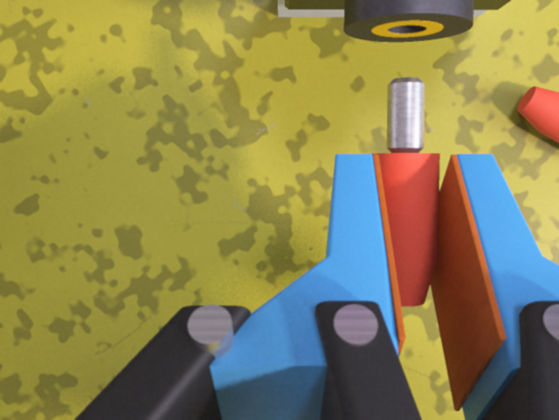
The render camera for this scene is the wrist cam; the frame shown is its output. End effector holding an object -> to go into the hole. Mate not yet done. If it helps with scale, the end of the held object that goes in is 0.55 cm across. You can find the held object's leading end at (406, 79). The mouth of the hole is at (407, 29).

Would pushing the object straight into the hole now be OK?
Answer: Yes. It's lined up and straight, so push it straight in.

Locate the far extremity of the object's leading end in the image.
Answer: (406, 80)

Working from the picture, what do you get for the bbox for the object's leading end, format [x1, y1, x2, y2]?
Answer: [393, 77, 419, 80]

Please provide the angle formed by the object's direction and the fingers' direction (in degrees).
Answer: 44.4°

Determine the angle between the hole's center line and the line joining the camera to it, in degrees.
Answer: 77.5°

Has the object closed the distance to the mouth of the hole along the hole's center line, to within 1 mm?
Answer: no

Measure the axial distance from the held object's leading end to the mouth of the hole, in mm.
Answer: 7.3 mm

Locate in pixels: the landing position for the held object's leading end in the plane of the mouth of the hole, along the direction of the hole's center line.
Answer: (407, 29)
